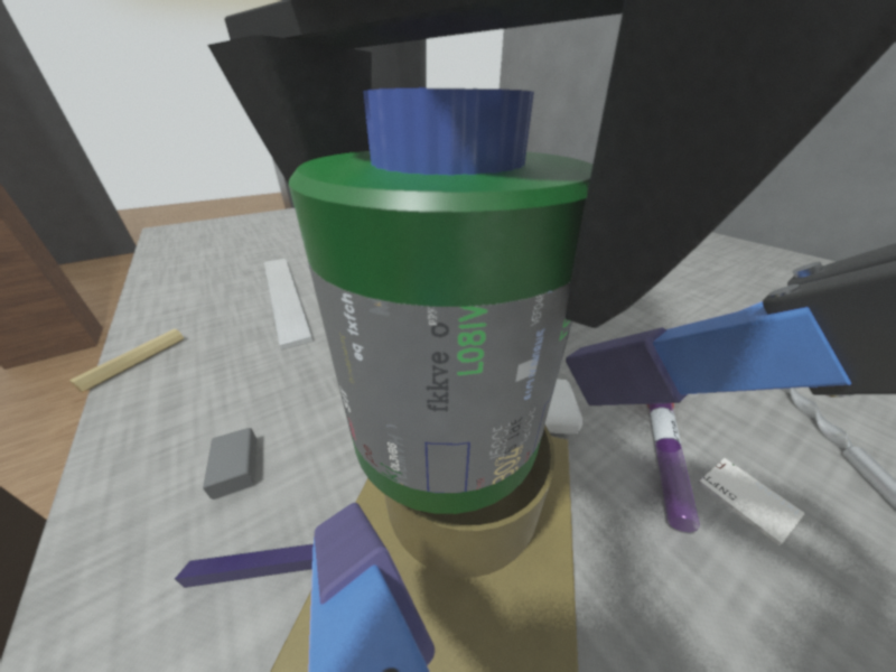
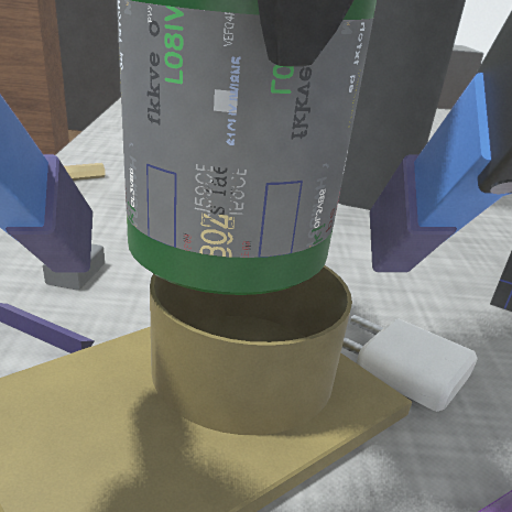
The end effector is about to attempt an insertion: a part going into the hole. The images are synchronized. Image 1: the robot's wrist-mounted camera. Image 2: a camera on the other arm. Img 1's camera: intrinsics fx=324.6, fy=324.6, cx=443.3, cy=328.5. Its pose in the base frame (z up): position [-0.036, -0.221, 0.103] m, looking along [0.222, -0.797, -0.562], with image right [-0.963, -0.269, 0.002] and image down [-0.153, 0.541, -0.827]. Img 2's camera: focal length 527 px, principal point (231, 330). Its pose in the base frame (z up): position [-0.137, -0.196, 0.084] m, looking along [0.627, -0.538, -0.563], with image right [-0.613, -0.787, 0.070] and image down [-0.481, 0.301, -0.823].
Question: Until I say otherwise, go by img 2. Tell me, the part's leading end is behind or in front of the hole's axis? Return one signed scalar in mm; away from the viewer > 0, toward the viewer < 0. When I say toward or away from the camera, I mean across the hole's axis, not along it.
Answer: 0.4
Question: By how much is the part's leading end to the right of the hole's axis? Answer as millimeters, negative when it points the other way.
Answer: -8.8
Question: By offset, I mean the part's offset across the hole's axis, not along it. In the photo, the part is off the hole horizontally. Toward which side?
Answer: The left side
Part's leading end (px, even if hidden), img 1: (445, 424)
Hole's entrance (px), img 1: (464, 437)
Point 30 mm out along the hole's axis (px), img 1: (468, 381)
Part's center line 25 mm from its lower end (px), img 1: (446, 372)
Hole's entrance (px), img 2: (251, 285)
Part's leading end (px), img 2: (228, 247)
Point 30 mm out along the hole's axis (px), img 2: (260, 200)
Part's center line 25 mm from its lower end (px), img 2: (233, 171)
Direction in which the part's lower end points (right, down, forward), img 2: [-0.07, 0.82, 0.56]
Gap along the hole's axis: 13.1 mm
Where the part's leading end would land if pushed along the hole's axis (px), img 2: (225, 283)
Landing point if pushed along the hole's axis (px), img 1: (445, 447)
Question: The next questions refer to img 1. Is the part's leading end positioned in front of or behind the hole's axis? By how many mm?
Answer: 4.9 mm in front
